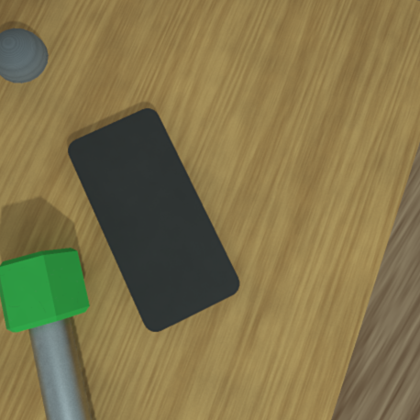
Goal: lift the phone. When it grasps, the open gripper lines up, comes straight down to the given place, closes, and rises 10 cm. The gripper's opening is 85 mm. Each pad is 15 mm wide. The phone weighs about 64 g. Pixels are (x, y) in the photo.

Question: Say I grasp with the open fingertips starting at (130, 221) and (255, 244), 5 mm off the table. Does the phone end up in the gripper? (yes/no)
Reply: no
